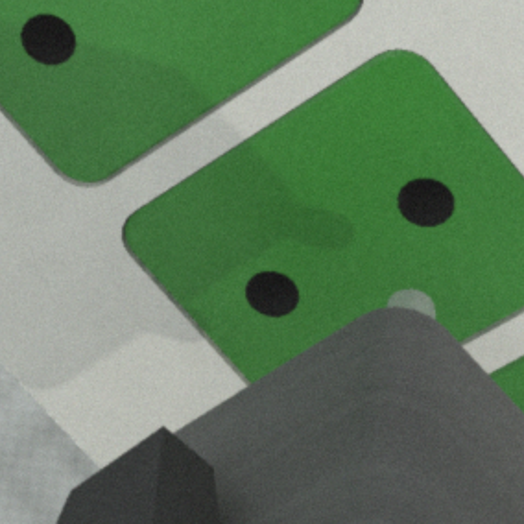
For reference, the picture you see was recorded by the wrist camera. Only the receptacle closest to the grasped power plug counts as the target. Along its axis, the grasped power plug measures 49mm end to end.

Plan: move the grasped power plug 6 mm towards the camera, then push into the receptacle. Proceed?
Not yet. Twist the grasped power plug 2 degrees clockwise, as seen from its tail end. Then make that move, and push it straight in.
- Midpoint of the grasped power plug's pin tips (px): (332,354)
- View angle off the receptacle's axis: 35 degrees
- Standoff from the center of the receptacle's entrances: 8 mm
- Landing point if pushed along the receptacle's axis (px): (340,301)
